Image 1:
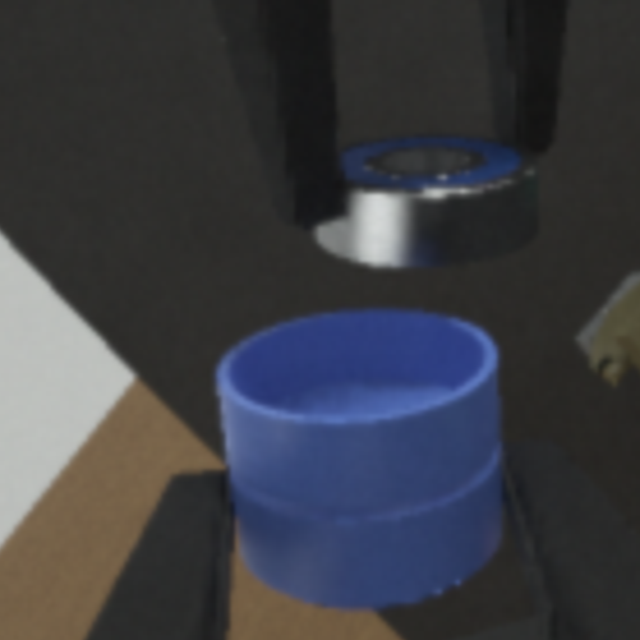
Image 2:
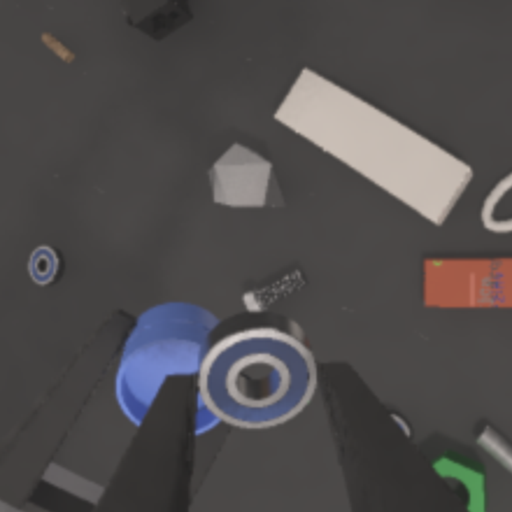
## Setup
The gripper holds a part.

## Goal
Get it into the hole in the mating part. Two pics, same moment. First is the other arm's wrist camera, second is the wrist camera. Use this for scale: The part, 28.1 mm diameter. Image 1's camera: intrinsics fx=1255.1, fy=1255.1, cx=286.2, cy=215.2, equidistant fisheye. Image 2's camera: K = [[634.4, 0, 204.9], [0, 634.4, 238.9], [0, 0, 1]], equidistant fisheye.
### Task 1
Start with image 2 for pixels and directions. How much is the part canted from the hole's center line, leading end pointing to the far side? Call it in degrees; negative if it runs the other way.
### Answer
-2
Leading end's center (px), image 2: x=255, y=361
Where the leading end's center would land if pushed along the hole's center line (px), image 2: x=253, y=347
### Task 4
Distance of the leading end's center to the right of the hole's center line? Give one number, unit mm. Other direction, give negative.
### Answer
+20.6
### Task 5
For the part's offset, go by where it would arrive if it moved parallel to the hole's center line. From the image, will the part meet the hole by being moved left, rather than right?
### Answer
Yes
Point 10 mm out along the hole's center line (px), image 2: x=172, y=411
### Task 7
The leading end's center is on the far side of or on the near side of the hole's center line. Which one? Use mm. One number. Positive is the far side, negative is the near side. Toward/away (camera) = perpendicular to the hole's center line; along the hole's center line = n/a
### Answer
-13.1
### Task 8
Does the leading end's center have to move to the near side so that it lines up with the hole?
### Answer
No
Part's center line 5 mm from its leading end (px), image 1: x=426, y=191
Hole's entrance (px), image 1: x=356, y=360
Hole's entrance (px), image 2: x=174, y=390
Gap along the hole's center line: 7.5 mm
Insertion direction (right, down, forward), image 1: [0.10, 0.95, 0.28]
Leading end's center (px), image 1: x=427, y=229
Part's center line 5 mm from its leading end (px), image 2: x=256, y=372
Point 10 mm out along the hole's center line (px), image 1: x=349, y=275
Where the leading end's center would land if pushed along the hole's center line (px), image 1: x=431, y=285
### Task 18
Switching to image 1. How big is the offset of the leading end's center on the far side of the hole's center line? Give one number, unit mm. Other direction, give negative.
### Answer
+22.5
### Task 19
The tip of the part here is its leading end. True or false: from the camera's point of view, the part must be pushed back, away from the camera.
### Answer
False
